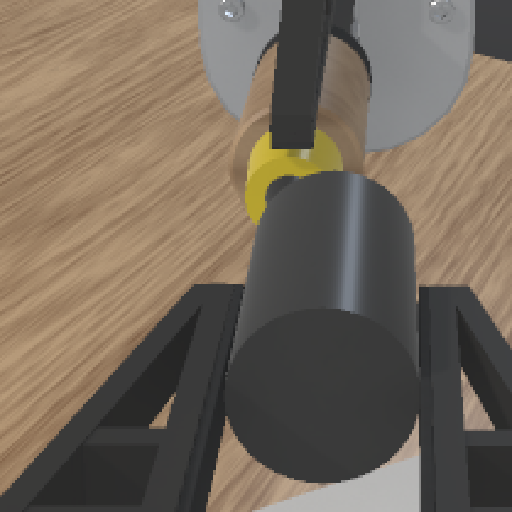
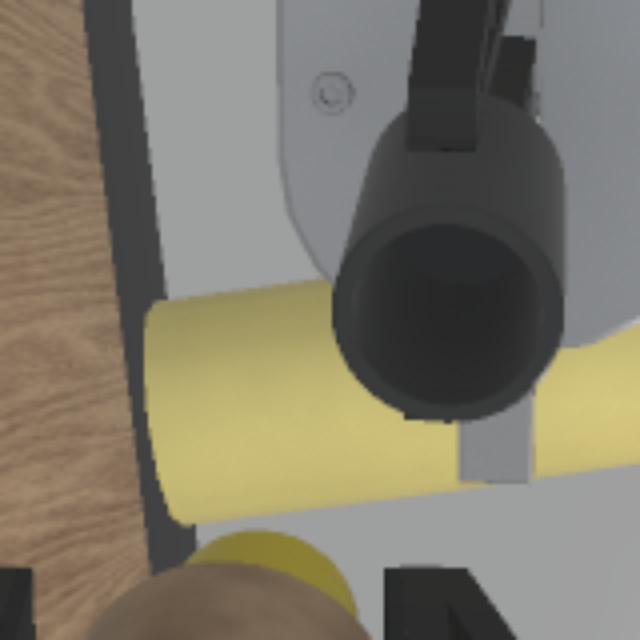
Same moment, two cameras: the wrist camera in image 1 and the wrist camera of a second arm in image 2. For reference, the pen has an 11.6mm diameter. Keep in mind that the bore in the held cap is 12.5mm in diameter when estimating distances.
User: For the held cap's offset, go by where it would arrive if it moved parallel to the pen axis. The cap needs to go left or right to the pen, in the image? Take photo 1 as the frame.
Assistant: Left
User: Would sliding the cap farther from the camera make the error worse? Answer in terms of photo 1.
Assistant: No
